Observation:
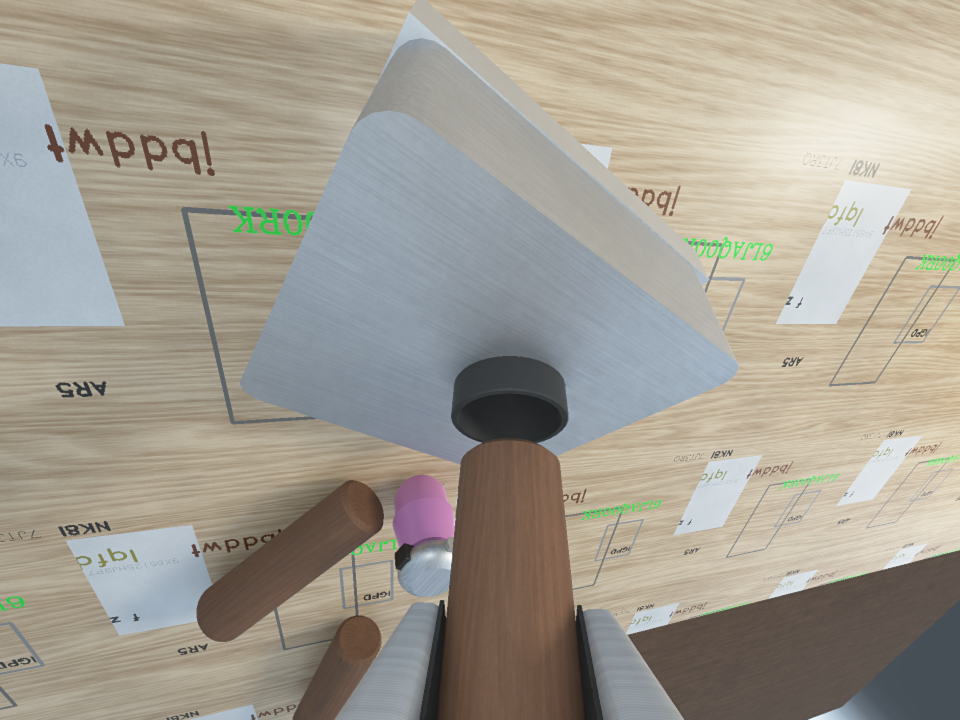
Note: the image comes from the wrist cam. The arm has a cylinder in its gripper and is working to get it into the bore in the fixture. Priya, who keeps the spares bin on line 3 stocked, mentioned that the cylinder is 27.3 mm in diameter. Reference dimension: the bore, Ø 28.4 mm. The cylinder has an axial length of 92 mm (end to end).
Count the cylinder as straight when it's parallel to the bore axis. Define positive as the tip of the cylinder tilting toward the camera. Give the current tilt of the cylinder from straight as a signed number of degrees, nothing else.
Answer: -6

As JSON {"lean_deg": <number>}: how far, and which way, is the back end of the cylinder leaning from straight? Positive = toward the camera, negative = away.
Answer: {"lean_deg": 6}

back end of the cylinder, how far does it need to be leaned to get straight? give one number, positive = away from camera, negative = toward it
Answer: +6°

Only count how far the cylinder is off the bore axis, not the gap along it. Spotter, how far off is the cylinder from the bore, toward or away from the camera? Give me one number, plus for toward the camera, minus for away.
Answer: -8.6 mm
